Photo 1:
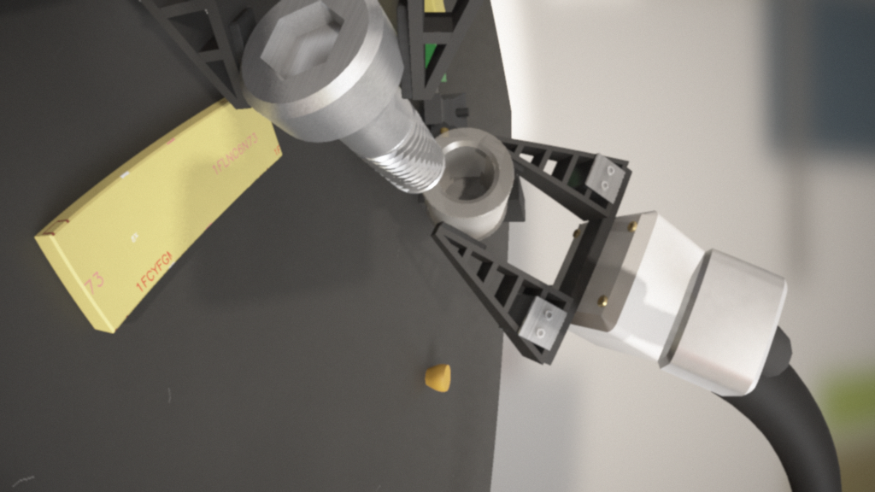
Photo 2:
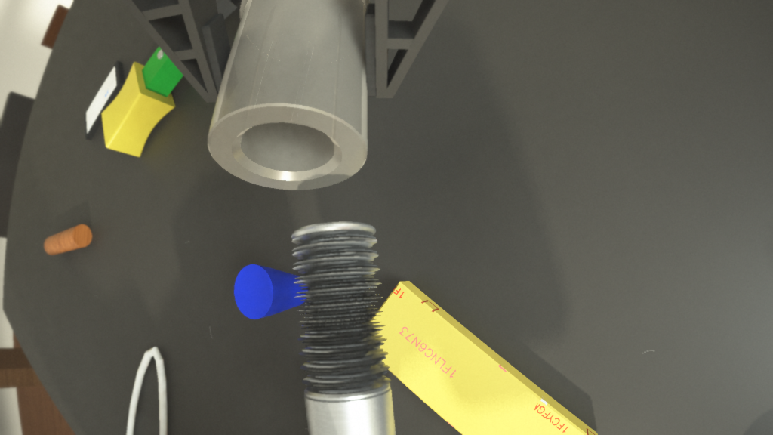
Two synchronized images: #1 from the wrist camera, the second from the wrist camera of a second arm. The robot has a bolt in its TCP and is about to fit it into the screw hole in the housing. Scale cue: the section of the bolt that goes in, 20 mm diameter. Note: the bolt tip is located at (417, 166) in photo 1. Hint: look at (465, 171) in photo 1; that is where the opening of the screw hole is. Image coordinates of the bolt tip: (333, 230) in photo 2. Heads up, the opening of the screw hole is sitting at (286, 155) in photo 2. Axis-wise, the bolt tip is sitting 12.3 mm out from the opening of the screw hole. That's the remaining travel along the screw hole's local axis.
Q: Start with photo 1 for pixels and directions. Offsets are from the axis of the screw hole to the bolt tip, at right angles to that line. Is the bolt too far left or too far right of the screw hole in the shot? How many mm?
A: Left, 16.1 mm
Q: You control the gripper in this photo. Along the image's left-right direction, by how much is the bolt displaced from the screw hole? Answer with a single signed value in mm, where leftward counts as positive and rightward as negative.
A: +16.1 mm
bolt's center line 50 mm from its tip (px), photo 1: (355, 97)
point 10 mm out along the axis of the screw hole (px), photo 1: (465, 162)
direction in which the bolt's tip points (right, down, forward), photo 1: [0.24, 0.15, 0.96]
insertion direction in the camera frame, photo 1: [0.07, 0.14, 0.99]
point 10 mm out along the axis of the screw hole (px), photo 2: (282, 197)
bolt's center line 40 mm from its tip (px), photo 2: (349, 405)
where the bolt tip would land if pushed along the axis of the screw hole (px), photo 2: (334, 182)
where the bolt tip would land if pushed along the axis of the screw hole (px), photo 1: (420, 177)
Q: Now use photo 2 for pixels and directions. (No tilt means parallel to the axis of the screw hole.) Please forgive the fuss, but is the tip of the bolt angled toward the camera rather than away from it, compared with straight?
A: Yes
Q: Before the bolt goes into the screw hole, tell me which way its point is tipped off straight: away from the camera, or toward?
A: Toward
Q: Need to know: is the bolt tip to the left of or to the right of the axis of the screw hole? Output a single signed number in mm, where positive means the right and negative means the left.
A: +11.4
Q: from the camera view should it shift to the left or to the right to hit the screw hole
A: to the left
